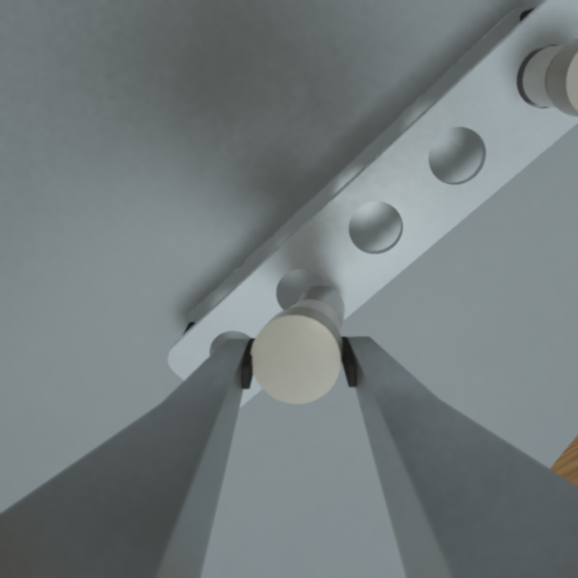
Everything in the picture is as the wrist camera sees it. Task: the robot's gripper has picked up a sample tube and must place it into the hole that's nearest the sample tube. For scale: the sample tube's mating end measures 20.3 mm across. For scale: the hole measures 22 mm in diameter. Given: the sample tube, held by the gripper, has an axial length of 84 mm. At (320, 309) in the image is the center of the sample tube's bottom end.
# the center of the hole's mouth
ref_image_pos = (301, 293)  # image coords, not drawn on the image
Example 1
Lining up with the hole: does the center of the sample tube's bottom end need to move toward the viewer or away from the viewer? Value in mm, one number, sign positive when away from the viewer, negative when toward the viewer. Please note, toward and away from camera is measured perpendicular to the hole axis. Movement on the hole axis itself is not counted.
-3.4
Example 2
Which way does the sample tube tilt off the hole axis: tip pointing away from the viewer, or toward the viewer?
Away
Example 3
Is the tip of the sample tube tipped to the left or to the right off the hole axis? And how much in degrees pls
Right, 6°
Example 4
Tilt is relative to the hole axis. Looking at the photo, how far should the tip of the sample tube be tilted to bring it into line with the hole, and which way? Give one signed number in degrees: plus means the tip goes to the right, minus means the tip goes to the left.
-6°
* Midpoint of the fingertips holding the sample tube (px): (298, 346)
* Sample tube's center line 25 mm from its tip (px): (314, 320)
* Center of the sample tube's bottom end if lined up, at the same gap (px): (301, 301)
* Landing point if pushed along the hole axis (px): (320, 301)
